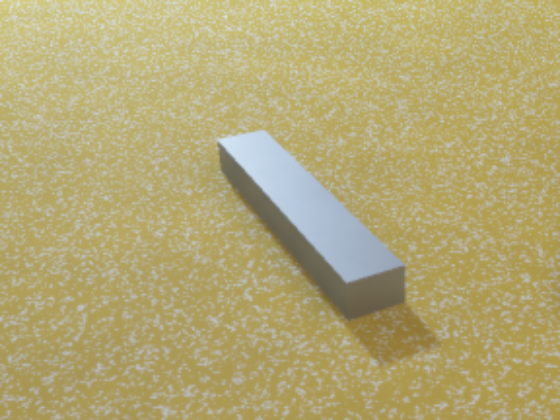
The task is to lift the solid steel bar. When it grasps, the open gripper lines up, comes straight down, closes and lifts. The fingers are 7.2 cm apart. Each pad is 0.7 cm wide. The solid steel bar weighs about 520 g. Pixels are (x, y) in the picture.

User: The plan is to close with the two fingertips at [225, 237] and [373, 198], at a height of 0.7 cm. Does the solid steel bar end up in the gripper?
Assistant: Yes.
